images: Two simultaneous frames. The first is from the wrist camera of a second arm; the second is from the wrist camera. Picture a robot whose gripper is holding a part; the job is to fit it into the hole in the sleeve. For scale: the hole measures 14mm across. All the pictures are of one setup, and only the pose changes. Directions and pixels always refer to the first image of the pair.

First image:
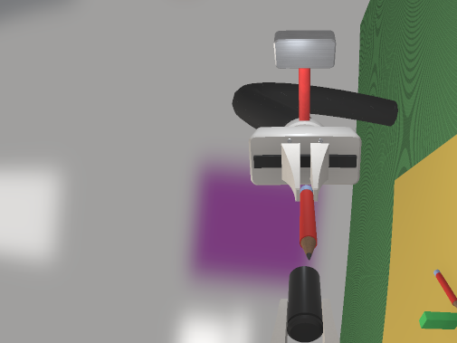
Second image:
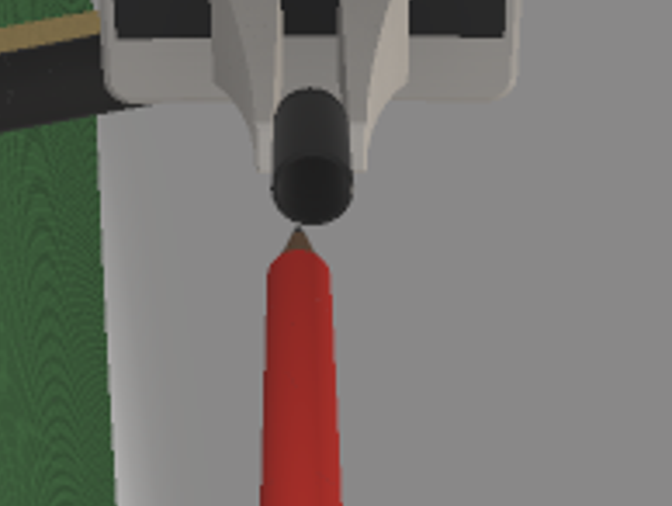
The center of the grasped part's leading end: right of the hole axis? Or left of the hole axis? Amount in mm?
right, 3 mm
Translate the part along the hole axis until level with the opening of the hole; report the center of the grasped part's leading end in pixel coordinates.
[309, 278]

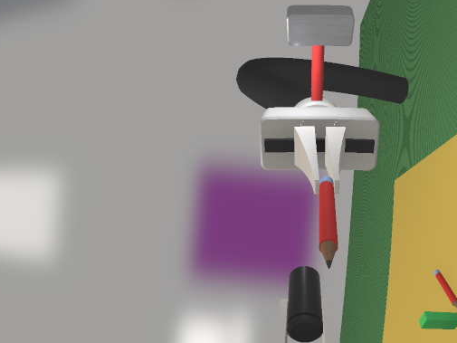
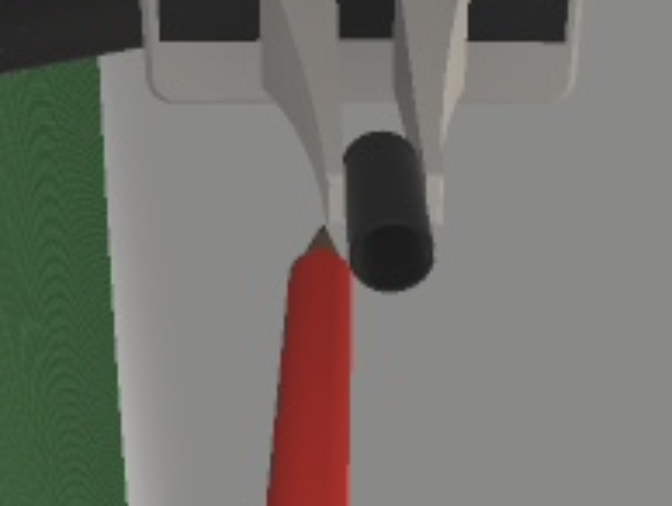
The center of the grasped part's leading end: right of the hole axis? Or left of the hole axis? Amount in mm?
right, 13 mm
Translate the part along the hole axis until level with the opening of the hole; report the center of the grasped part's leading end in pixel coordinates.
[329, 268]
